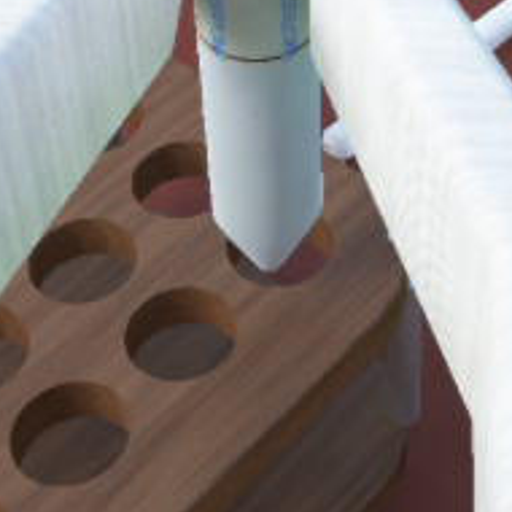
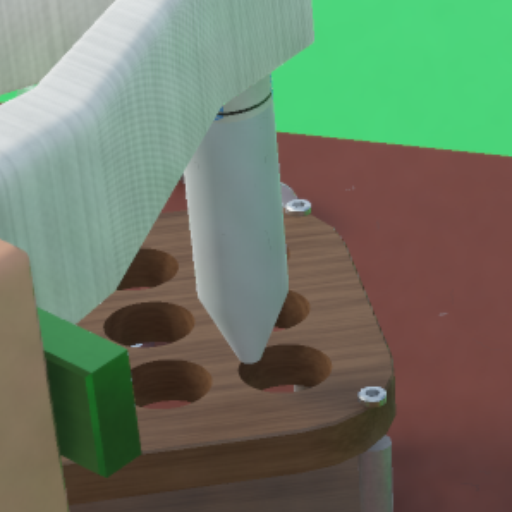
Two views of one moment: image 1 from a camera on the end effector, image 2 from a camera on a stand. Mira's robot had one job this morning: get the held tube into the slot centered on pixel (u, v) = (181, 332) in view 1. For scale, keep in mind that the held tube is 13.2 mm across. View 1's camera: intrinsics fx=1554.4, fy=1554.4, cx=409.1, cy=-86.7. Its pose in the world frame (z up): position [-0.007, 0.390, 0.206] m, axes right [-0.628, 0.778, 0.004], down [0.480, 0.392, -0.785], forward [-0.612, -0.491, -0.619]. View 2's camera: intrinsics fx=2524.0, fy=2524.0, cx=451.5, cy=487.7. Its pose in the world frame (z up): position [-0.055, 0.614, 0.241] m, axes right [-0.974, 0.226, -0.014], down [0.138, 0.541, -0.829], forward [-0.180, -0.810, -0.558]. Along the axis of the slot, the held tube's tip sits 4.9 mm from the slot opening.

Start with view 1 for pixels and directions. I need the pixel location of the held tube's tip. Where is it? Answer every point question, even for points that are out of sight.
(269, 260)
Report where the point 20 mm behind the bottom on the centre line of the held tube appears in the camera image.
(264, 158)
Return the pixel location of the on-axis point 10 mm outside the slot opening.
(174, 281)
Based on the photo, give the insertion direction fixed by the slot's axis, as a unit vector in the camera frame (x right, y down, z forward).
[0.00, 0.79, 0.62]
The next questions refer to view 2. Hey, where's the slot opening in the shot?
(164, 383)
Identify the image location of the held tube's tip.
(249, 357)
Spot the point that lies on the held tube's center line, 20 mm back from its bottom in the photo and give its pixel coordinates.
(238, 241)
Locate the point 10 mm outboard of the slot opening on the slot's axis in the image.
(159, 325)
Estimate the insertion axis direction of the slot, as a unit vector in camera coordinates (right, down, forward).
[0.01, 0.83, 0.56]
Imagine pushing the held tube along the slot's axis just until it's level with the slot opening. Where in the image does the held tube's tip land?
(251, 385)
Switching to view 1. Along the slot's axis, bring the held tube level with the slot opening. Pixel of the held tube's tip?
(271, 285)
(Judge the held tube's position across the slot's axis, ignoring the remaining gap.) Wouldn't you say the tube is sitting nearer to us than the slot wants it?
No
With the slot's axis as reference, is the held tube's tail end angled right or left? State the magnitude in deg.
0.9° right
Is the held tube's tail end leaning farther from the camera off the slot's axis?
no
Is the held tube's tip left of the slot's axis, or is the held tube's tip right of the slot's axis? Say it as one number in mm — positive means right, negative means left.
11.8
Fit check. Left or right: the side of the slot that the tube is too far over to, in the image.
Right
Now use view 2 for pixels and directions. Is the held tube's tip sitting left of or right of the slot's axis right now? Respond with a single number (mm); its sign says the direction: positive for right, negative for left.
12.7
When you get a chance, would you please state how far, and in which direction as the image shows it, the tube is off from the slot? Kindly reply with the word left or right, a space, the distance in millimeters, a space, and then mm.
right 12.7 mm
